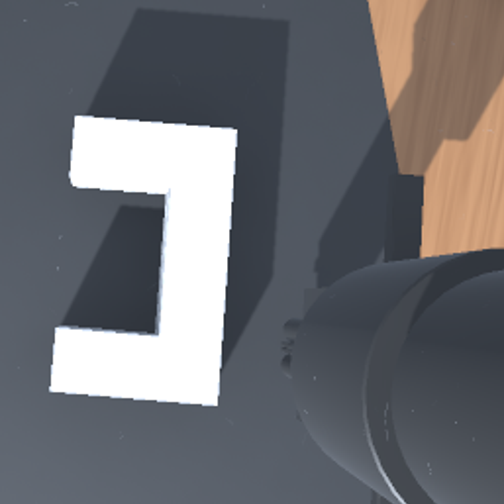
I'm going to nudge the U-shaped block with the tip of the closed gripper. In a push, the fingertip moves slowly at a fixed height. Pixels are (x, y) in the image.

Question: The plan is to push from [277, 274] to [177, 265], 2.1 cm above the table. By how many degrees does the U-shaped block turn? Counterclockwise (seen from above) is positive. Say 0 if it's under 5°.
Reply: 0
